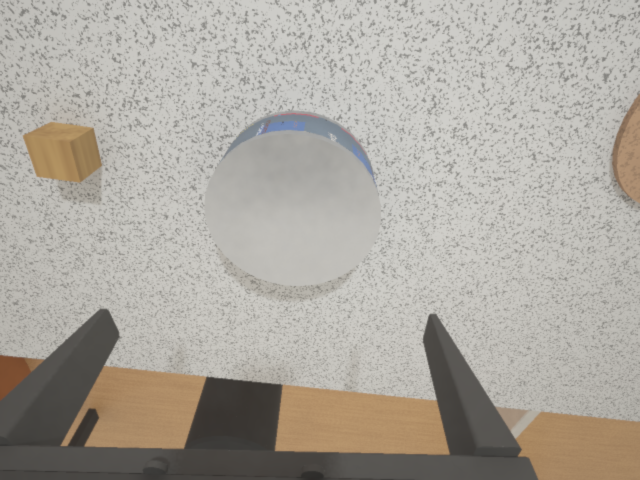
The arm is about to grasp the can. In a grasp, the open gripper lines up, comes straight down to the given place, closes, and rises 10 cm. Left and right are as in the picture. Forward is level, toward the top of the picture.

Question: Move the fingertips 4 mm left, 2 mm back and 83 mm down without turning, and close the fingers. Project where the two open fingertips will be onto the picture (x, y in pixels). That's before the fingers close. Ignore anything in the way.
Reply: (183, 206) and (382, 208)

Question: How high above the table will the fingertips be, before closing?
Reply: 15 mm

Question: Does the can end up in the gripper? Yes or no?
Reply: Yes
